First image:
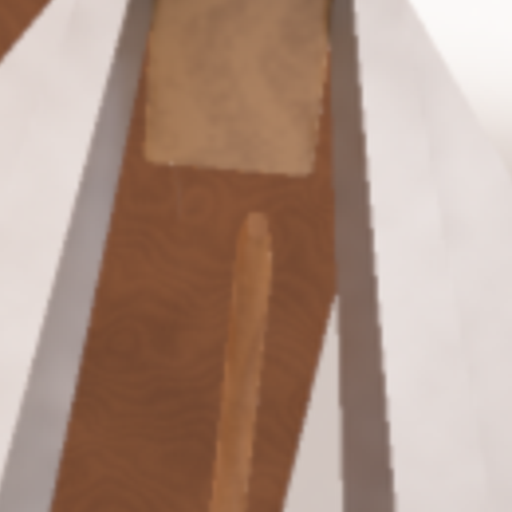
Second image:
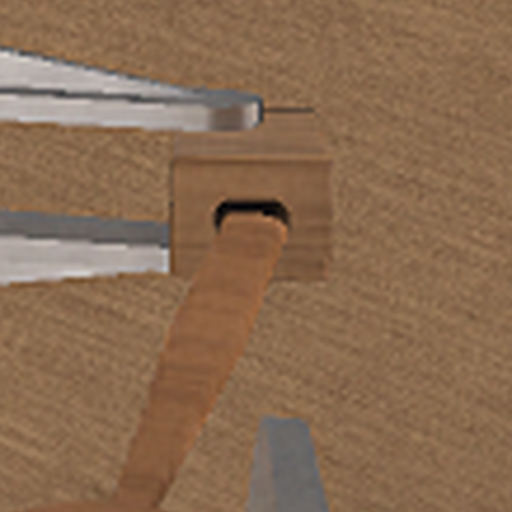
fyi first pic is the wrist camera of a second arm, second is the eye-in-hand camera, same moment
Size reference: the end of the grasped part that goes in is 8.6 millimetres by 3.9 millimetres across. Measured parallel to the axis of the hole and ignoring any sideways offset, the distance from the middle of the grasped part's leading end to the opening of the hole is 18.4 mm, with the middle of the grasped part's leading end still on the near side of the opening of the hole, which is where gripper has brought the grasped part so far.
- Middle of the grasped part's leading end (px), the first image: (257, 225)
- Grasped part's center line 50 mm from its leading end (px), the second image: (209, 331)
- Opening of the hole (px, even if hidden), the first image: (233, 102)
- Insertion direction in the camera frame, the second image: [0.03, -0.33, 0.95]
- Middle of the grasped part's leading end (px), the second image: (257, 222)
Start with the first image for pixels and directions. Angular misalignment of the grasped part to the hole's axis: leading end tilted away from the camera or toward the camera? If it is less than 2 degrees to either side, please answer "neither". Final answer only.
Away
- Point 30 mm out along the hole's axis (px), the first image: (216, 291)
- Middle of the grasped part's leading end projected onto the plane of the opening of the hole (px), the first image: (269, 106)
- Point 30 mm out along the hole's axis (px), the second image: (259, 275)
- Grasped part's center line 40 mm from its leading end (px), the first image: (230, 482)
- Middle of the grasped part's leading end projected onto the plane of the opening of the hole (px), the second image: (252, 191)
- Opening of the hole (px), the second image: (251, 220)
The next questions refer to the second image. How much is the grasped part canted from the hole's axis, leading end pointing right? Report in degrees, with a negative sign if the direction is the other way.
8.1
